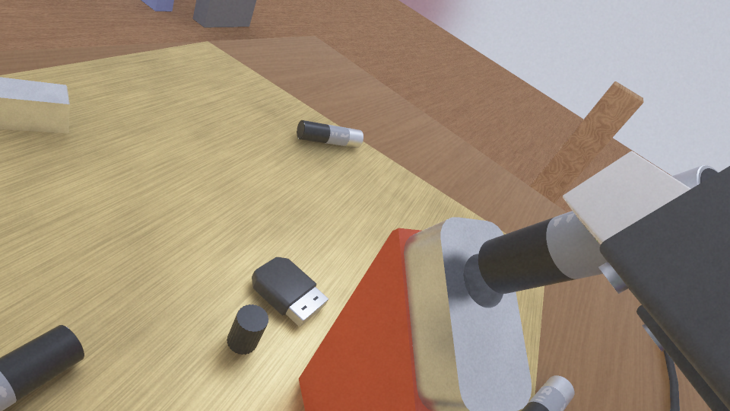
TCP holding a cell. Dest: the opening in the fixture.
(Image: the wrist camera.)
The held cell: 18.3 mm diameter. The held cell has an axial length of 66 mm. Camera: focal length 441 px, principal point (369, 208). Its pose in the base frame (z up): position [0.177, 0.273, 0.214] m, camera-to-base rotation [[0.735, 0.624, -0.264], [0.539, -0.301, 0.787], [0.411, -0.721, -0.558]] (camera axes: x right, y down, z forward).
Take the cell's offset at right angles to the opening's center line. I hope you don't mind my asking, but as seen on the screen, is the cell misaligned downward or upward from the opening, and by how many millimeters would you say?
Upward, 3.3 mm
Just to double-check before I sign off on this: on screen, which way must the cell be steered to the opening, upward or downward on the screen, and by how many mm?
Downward, 3.3 mm
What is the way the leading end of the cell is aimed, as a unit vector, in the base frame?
[-0.39, 0.27, -0.88]
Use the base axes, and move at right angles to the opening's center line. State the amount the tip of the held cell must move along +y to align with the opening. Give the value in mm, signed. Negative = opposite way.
0.6
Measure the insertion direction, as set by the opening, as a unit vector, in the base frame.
[-0.39, 0.27, -0.88]
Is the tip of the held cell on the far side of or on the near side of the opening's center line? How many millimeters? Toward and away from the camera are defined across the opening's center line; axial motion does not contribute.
near side, 1.8 mm
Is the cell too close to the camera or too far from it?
Too close
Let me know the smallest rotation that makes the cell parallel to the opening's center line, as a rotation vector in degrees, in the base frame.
[0, 0, 0]
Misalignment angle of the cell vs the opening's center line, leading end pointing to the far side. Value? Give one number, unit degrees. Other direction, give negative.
0
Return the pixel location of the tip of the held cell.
(497, 266)
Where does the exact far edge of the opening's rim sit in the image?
(502, 275)
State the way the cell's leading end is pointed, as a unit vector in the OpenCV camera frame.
[-0.50, 0.31, 0.81]
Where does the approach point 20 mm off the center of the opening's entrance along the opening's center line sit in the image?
(530, 268)
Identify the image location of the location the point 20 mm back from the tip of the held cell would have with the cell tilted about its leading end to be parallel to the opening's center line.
(548, 252)
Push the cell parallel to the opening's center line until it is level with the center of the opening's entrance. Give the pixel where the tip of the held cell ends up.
(477, 271)
